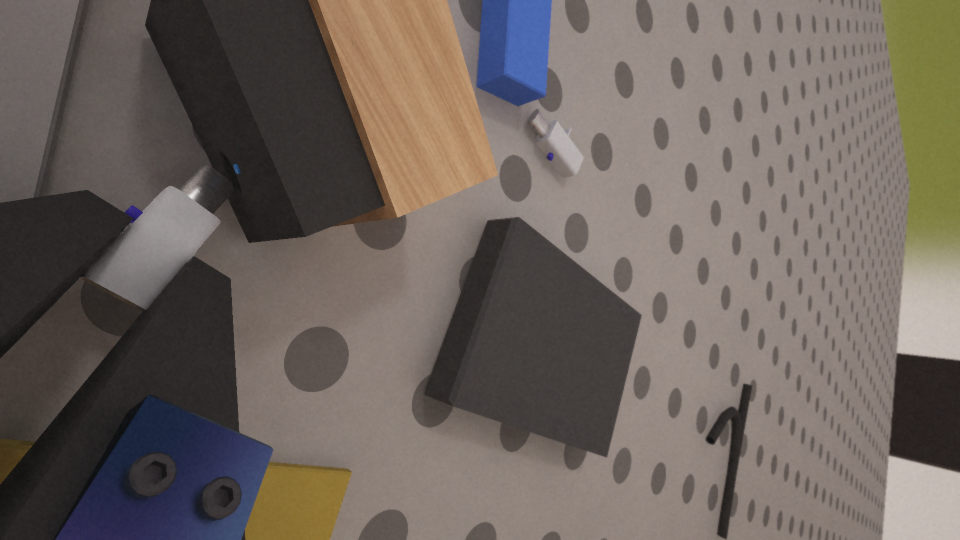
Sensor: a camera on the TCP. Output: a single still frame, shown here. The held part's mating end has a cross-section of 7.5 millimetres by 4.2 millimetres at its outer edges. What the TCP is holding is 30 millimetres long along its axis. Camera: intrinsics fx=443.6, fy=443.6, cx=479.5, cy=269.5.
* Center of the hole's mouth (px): (230, 173)
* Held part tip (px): (219, 176)
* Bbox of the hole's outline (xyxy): [221, 152, 240, 192]
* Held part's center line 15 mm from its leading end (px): (170, 231)
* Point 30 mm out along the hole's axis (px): (50, 221)
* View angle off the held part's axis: 70.0°
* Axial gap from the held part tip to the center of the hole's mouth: 0.0019 m
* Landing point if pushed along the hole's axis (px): (228, 174)
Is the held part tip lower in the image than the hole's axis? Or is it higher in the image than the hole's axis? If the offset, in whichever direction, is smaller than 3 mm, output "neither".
neither
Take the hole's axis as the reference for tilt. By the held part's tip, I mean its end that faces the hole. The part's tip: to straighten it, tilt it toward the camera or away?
Toward, by 9.3°.
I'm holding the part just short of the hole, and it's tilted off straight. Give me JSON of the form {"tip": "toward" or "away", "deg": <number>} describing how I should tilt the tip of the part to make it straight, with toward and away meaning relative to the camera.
{"tip": "toward", "deg": 9.3}
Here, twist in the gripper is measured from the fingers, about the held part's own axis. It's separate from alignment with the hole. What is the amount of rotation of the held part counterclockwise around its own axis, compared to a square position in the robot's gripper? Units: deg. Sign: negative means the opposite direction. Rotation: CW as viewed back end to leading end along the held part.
-6.2
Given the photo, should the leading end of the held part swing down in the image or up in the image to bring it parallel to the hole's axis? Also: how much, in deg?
29.2° down
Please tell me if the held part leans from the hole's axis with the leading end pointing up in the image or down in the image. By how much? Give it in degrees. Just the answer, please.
29.2° up
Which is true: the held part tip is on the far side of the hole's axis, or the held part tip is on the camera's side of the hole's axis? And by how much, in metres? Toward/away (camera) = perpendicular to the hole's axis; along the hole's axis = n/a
0.0017 m to the far side
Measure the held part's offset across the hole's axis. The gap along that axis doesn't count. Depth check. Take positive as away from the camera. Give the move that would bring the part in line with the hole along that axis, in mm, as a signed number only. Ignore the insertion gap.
-1.7
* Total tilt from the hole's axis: 30.5°
